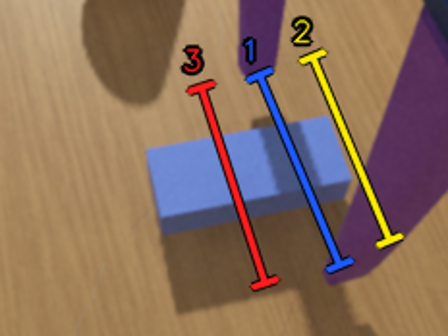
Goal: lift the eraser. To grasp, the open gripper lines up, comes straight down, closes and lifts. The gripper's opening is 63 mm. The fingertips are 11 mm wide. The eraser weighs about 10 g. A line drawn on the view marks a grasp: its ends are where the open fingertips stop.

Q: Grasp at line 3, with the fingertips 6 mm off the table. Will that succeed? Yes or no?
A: Yes
